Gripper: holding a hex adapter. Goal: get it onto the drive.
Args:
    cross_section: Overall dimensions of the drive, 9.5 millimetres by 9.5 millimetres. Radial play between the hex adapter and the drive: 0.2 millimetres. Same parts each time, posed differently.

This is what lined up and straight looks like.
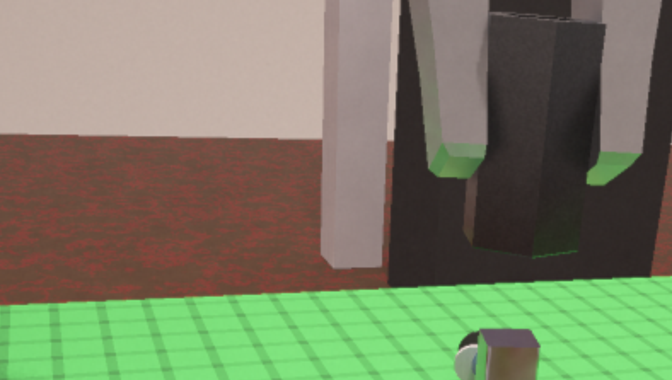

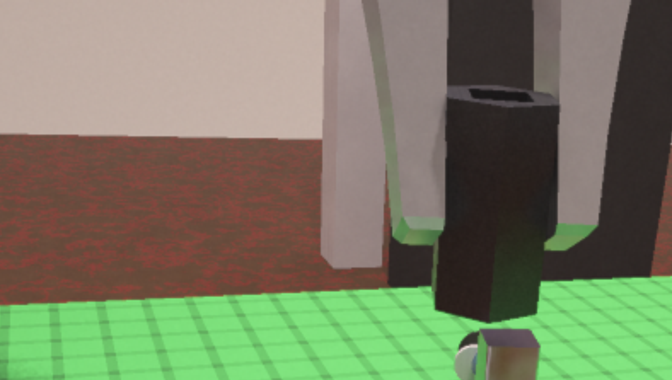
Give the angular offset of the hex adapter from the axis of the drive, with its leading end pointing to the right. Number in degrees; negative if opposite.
0
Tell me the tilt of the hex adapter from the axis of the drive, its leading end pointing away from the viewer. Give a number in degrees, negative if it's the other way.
3
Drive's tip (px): (509, 337)
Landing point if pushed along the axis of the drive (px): (480, 330)
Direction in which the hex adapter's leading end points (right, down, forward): [-0.08, 0.89, 0.45]

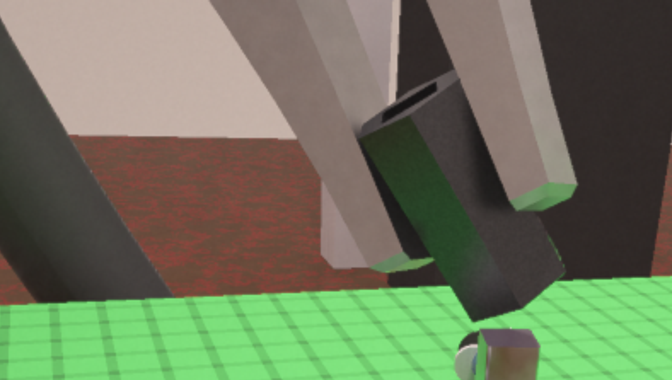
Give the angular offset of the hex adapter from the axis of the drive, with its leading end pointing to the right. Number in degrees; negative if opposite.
33
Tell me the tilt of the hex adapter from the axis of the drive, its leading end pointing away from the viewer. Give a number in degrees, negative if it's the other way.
8
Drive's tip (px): (509, 337)
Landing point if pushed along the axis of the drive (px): (511, 340)
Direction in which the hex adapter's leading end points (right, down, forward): [0.49, 0.76, 0.43]

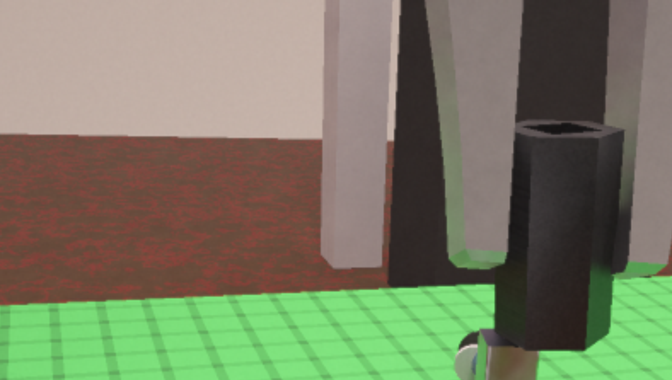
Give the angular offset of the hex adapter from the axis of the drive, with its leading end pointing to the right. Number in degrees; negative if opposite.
4
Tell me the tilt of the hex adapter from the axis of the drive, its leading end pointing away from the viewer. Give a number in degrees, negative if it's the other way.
1
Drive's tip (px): (509, 337)
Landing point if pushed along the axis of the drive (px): (551, 338)
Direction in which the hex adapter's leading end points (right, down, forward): [-0.01, 0.91, 0.41]

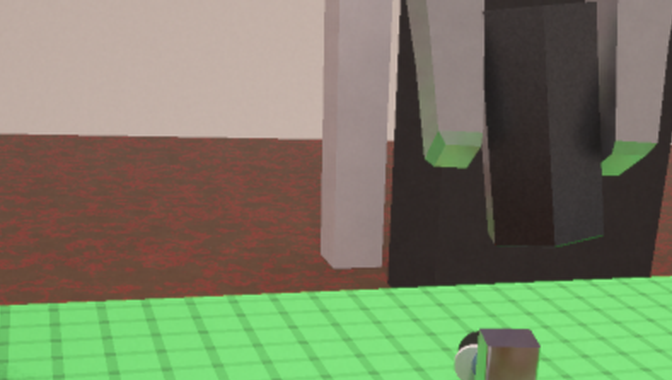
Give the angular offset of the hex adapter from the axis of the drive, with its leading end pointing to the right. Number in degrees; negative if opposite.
9
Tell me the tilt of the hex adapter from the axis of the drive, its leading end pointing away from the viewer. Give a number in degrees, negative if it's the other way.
-2
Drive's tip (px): (509, 337)
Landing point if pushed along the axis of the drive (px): (532, 342)
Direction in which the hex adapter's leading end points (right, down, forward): [0.08, 0.93, 0.37]

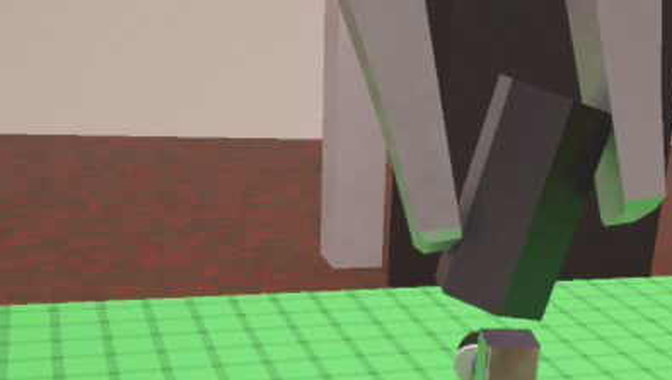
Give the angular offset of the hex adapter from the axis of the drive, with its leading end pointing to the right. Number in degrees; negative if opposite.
-14
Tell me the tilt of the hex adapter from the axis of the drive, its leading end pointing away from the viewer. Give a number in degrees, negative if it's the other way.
-5
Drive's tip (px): (509, 337)
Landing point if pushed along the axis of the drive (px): (483, 338)
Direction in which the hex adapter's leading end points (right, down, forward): [-0.32, 0.89, 0.32]

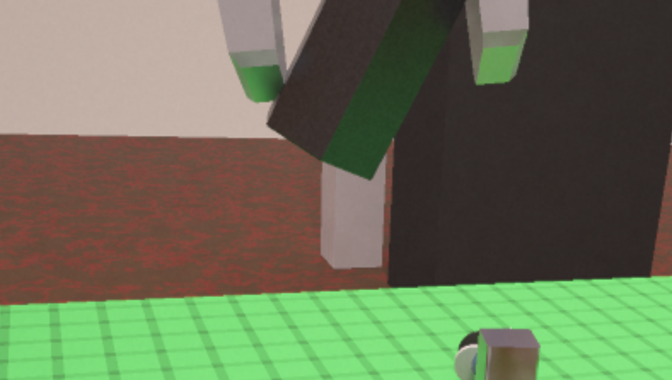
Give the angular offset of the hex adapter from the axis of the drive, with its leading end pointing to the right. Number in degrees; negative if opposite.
-25
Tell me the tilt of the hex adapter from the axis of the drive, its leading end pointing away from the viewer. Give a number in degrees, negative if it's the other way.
-2
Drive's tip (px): (509, 337)
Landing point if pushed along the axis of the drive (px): (315, 331)
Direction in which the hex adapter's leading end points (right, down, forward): [-0.50, 0.81, 0.31]

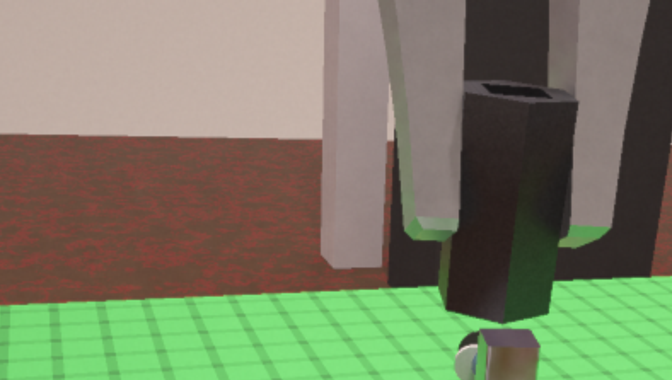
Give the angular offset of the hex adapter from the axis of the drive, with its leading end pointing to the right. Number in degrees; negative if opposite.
-1
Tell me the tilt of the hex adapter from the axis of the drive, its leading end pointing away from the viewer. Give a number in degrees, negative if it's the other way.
3
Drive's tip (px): (509, 337)
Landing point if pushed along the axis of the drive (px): (489, 336)
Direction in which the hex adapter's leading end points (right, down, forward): [-0.10, 0.89, 0.45]
